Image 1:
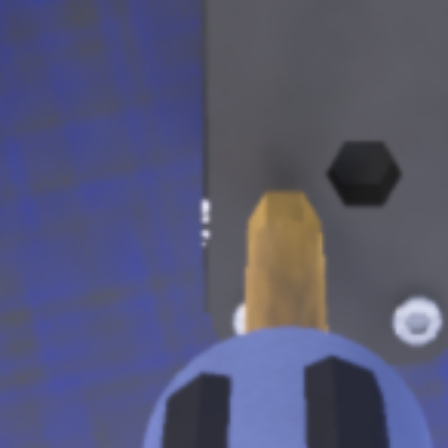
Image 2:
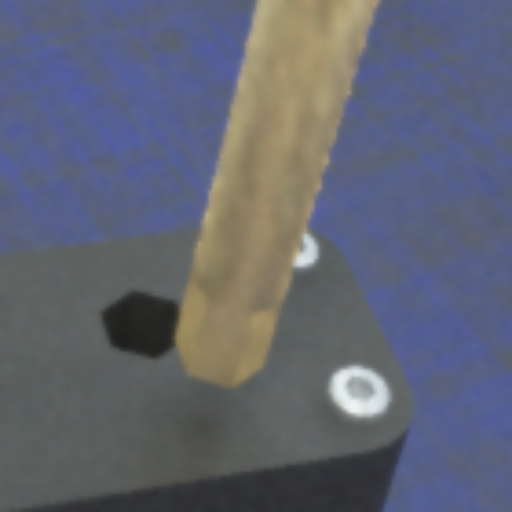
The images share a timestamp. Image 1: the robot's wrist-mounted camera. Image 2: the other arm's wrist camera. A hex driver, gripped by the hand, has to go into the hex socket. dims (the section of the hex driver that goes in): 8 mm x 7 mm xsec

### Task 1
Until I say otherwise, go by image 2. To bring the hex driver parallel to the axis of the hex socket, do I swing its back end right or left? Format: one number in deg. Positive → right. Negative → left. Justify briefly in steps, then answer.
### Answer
Tip at (217, 356)
30 mm back along its center line: (292, 88)
If it were straight, that would be at (261, 91)
The difference has a component of 30.3 px right
At about 13.63 px/mm, that's 30.3 / 13.63 = 2.2 mm
Its back end leans asin(2.2 / 30) = 4° that way, so its tip points left
So: -4
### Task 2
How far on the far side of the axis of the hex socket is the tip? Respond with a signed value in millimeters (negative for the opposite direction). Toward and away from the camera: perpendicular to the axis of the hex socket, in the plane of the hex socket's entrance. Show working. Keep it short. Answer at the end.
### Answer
Image 2: tip at (217, 356), hex socket at (144, 324)
Image 1: tip at (284, 220), hex socket at (364, 174)
Let g be the gap along the axis, d the offset away from image 2's camera, and s the offset to the right in image 2
s ≈ 7.0 mm
In image 2 it looks -2.0 mm out along the axis: 0.66 g + 0.75 d - 0.03 s = -2.0
In image 1 it looks -9.6 mm across the axis (right is positive): 0.85 d - 0.52 s = -9.6
Solving: g = 5.3 mm, d = -7.0 mm
So: -7.0
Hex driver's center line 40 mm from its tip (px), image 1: (286, 387)
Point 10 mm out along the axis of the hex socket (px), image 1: (368, 198)
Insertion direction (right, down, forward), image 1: [0.00, -0.06, 1.00]
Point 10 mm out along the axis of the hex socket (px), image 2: (152, 249)
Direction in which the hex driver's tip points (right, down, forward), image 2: [-0.12, 0.78, 0.62]
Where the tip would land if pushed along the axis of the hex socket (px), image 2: (210, 393)
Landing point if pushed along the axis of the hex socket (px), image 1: (284, 207)
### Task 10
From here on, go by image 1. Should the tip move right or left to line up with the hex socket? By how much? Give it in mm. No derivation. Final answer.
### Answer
Right, 9.4 mm
